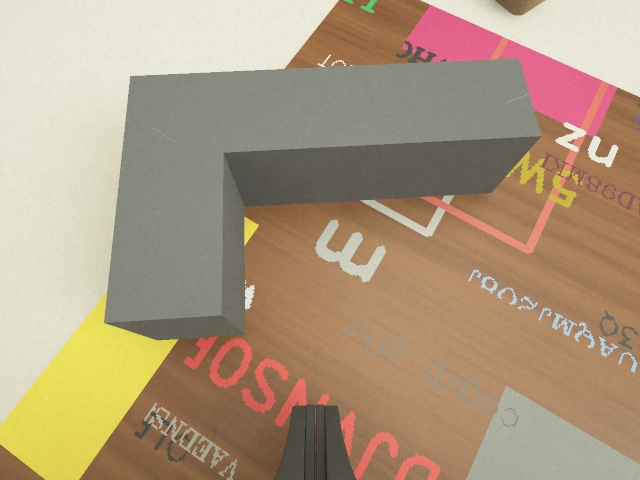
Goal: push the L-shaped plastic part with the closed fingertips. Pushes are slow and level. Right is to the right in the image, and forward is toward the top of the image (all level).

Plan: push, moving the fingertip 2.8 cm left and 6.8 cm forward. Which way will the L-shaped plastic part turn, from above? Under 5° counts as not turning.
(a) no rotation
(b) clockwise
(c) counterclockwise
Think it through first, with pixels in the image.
The push goes from [315, 414] to [224, 174].
In the image, it goes mostly up.
The center of mass is at [293, 169].
The push's line passes left of the center of mass.
Pushing up, left of the center of mass, turns it clockwise.
Answer: b

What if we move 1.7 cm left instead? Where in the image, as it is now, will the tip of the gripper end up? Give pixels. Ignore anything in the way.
[249, 414]

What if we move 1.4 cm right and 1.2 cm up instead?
[375, 416]

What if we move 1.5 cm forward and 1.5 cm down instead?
[314, 357]
